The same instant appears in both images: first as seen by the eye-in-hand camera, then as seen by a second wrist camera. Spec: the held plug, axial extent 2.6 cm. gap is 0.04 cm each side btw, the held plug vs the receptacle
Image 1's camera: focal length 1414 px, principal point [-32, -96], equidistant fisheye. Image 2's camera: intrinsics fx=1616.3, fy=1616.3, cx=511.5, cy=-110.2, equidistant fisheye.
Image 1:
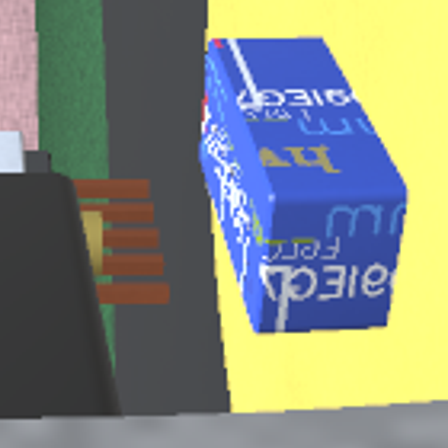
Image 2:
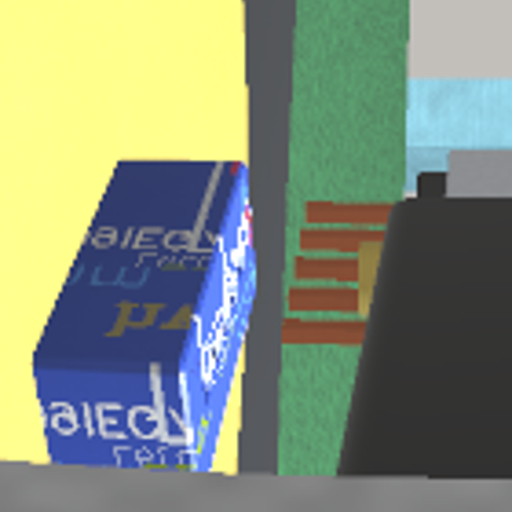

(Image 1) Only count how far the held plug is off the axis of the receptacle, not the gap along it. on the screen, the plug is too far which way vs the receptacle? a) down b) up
a
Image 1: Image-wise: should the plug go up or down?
Up
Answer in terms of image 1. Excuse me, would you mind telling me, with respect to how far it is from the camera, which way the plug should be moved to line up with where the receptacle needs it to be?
Nearer the camera
